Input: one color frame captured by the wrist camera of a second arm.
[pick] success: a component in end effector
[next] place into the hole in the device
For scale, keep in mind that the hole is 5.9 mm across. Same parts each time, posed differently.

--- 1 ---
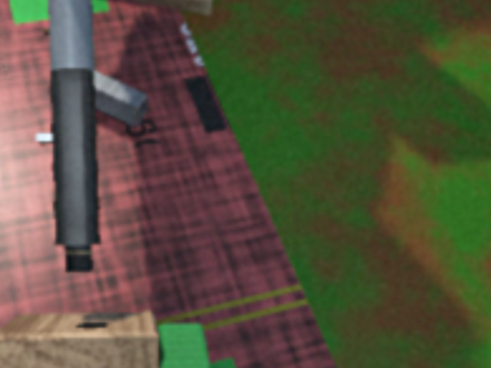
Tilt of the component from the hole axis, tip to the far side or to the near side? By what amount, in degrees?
Near side, 1.5°
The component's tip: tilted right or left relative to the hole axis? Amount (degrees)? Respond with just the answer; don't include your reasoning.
Right, 0.9°
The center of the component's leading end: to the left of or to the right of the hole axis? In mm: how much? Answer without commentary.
Left, 2.3 mm
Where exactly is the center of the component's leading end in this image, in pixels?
(79, 271)
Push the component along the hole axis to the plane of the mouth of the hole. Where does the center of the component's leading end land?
(80, 323)

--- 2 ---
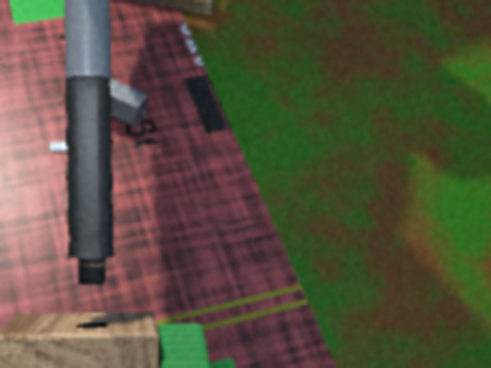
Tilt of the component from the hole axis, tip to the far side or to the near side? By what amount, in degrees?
0.0°
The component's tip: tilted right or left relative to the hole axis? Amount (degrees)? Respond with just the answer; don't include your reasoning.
0.0°
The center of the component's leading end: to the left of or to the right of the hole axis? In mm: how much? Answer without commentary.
0.0 mm
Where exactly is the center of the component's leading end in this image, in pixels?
(92, 283)
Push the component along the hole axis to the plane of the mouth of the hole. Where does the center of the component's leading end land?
(92, 325)
